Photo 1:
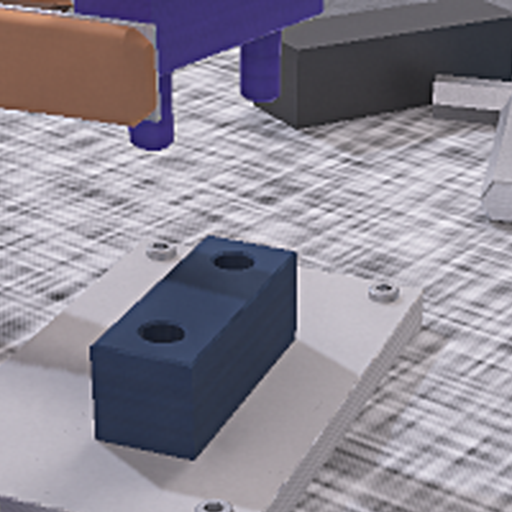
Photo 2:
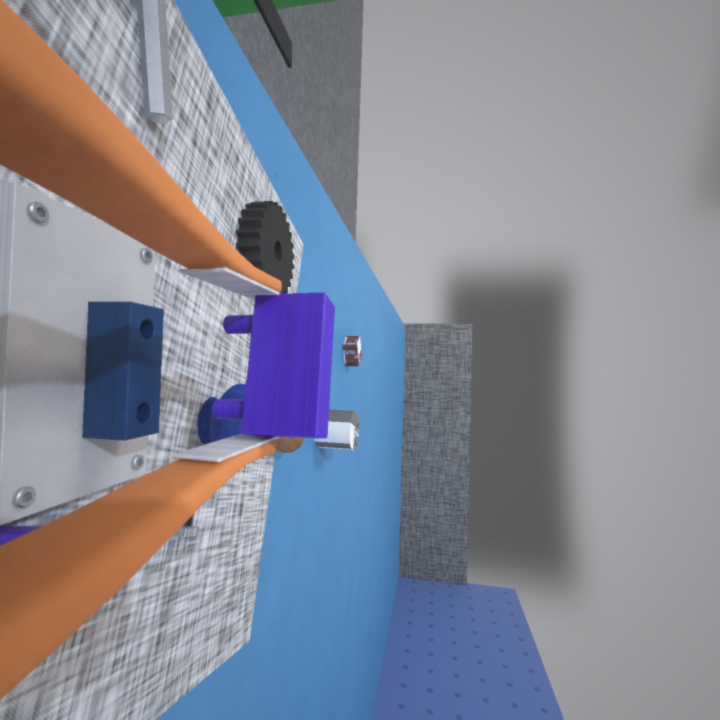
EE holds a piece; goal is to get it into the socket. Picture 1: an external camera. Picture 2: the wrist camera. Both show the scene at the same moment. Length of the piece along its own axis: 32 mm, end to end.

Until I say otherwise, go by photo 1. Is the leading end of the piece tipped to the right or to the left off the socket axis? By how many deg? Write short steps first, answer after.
Leading end at (208, 120)
10 mm back along its center line: (207, 45)
If it were straight, that would be at (206, 45)
The difference has a component of 0.8 px to the right
At about 7.71 px/mm, that's 0.8 / 7.71 = 0.1 mm
Its back end leans asin(0.1 / 10) = 1° that way, so its leading end points to the left
Final answer: 1 degree left
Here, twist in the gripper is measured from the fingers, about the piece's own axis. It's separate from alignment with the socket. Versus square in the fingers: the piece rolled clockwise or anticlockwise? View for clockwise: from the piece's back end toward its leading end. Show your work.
Across its leading end, its midline runs from (191, 116) to (225, 124)
Square in the fingers, that would run from (189, 117) to (227, 123)
So it's rolled about 12° clockwise
Final answer: Clockwise
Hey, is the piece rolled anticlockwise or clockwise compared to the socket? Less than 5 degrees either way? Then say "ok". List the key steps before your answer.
Across its leading end, its midline runs from (191, 116) to (225, 124)
Matched to the socket, that would run from (189, 117) to (227, 123)
So it's rolled about 12° clockwise
Final answer: Clockwise
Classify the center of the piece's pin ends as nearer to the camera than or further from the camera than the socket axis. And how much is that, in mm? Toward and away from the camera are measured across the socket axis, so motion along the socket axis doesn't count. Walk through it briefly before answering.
Photo 1: leading end at (208, 120), socket at (200, 294)
Photo 2: leading end at (221, 365), socket at (146, 370)
Let g be the gap along the axis, d the offset away from photo 1's camera, and s the offset to the right in photo 1
s ≈ 1.5 mm
In photo 1 it looks 23.0 mm out along the axis: 0.9 g + 0.43 d = 23.0
In photo 2 it looks -2.2 mm across the axis (down is positive): -0.91 d - 0.42 s = -2.2
Solving: g = 24.7 mm, d = 1.7 mm
Final answer: 1.7 mm further
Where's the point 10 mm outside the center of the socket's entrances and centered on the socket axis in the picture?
(198, 228)
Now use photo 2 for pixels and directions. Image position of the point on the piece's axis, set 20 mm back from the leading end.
(285, 365)
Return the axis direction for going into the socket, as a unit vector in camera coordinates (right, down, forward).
[-0.98, -0.02, 0.19]
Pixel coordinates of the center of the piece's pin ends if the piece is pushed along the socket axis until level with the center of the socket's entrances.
(148, 363)
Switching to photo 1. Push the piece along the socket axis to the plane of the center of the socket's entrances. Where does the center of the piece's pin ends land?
(210, 289)
